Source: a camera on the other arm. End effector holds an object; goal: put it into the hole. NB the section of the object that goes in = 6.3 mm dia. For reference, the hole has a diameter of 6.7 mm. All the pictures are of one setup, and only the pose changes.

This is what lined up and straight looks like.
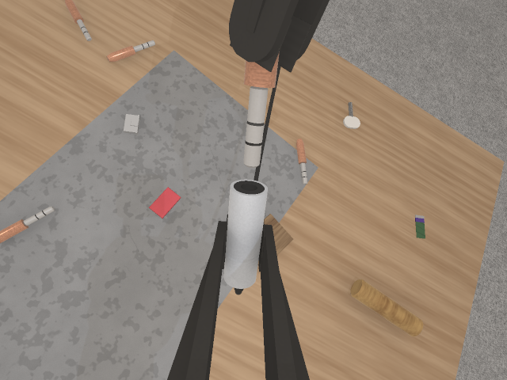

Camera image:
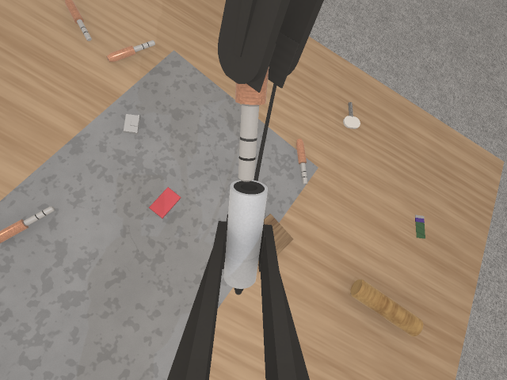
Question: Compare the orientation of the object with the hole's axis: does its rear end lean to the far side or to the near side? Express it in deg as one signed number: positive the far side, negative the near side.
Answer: 0
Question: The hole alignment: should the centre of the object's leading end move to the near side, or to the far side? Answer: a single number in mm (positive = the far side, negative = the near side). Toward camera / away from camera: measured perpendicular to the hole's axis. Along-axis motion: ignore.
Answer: +0.7
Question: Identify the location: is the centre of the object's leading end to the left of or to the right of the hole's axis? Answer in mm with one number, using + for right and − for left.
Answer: -1.5
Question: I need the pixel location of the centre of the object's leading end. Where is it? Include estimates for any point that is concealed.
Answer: x=246, y=179
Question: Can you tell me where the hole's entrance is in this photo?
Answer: x=249, y=187
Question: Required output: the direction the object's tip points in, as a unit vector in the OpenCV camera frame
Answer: [-0.06, 0.90, 0.43]

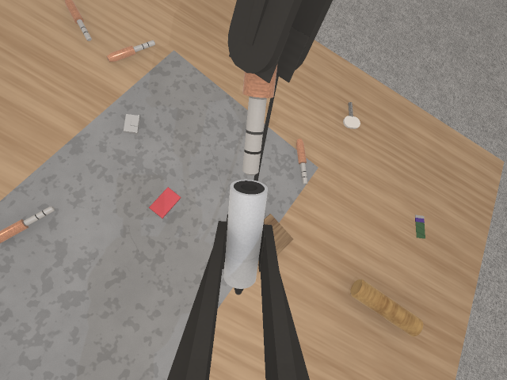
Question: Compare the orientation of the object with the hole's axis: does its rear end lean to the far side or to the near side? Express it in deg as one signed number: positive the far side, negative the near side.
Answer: 0
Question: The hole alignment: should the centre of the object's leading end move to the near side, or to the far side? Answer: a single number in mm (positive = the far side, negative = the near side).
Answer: -0.1
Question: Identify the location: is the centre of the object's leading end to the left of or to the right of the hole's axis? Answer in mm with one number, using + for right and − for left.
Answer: -0.1
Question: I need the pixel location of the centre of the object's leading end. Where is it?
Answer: x=250, y=173
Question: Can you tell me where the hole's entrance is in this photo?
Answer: x=249, y=187
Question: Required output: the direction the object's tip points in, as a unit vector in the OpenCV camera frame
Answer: [-0.10, 0.90, 0.43]

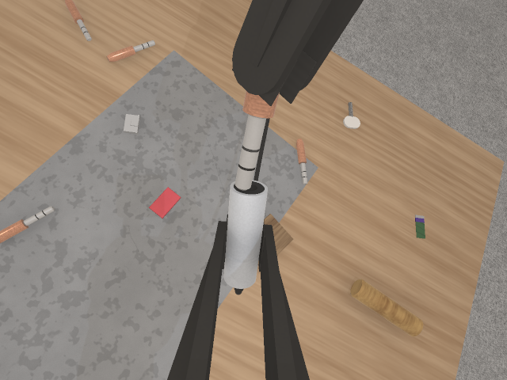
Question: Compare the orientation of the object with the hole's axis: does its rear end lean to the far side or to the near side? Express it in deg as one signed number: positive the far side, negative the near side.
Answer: -4
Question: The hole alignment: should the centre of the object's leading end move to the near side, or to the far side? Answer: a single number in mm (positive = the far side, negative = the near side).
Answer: +3.6
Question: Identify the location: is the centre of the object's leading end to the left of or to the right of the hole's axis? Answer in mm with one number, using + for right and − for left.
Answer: -2.7
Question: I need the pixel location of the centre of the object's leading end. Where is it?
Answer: x=242, y=187
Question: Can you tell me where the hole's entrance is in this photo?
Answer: x=249, y=187
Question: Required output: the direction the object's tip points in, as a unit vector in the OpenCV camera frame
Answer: [-0.20, 0.85, 0.49]

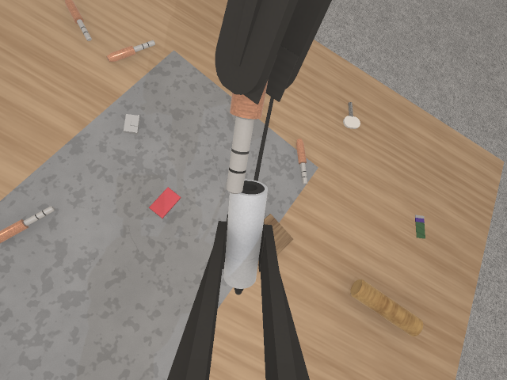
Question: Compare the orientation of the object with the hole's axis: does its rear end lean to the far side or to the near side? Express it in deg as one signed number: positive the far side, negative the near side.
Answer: -1
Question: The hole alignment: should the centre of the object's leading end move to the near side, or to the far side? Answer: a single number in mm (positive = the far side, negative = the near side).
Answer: +5.6
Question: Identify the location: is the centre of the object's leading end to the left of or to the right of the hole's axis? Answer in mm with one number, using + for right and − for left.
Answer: -5.7
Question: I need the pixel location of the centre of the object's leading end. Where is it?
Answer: x=234, y=191
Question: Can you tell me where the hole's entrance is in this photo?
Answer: x=249, y=187
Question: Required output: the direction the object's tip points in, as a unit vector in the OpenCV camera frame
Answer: [-0.16, 0.88, 0.45]

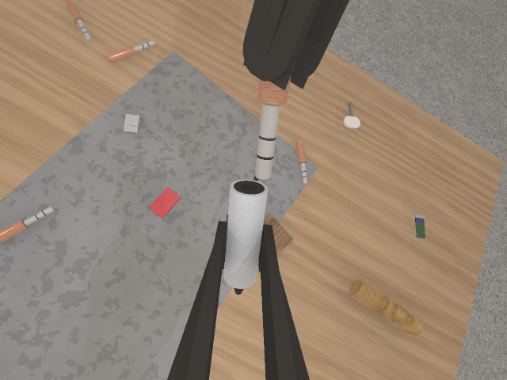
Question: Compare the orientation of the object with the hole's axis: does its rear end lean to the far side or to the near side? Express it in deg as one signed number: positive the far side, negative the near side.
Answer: 0
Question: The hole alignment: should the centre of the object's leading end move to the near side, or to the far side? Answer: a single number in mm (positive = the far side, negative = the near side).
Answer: -1.0
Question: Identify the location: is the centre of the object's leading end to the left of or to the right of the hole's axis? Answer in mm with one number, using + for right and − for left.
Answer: +5.0
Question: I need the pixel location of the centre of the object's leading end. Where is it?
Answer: x=262, y=178
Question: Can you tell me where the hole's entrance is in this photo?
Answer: x=249, y=187
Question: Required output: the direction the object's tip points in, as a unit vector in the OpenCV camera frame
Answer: [-0.10, 0.90, 0.43]

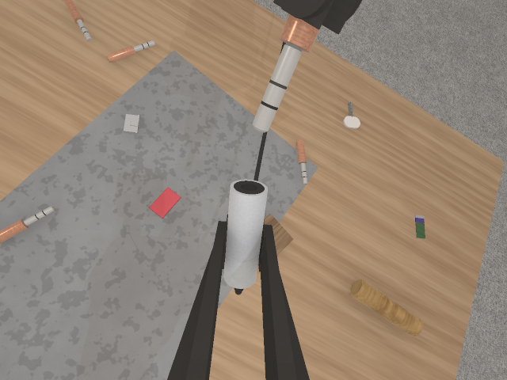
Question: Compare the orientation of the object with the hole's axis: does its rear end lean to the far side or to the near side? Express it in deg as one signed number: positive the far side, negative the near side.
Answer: +2
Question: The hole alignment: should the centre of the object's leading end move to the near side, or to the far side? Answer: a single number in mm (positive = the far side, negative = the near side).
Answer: +1.2
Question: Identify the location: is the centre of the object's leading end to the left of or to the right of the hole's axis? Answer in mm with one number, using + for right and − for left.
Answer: +1.6
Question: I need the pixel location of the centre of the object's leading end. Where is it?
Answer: x=259, y=129
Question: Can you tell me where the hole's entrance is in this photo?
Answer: x=249, y=187
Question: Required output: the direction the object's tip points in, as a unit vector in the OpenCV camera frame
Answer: [-0.38, 0.85, 0.38]

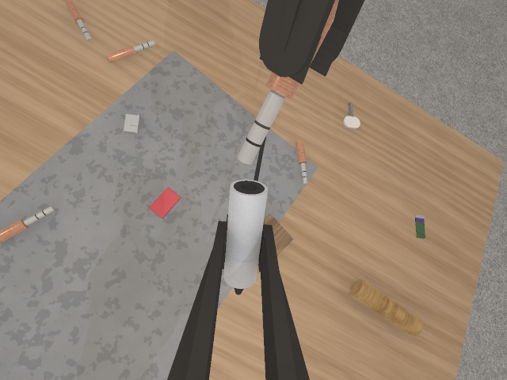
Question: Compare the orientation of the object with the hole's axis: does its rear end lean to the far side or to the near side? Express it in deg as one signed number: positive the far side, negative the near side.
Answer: +1
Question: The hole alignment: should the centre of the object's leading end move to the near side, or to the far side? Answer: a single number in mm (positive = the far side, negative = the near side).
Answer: -2.8
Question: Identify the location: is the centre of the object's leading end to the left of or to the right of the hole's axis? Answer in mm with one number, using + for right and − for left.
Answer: -3.2
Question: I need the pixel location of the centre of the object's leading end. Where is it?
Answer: x=243, y=162
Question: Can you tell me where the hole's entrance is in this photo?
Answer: x=249, y=187
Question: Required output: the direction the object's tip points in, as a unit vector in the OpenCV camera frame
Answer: [-0.44, 0.81, 0.39]
